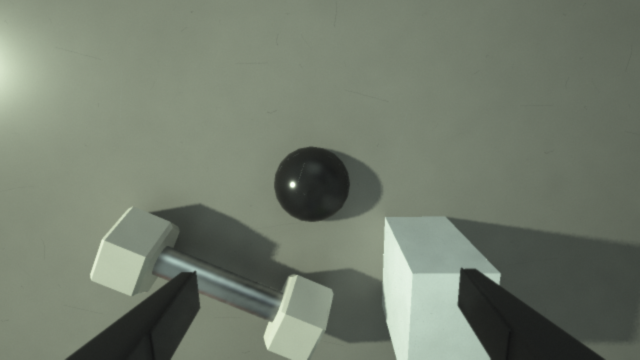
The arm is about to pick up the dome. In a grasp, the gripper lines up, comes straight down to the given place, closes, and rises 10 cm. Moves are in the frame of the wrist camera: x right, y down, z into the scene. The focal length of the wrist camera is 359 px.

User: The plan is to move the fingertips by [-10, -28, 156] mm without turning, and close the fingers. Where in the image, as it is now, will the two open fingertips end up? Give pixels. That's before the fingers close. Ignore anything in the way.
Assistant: [254, 191] and [367, 190]

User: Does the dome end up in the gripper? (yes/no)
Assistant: no

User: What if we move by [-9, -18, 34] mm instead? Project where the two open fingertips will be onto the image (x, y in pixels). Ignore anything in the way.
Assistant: [203, 223] and [406, 220]

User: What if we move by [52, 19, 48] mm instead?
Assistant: [344, 299] and [530, 297]
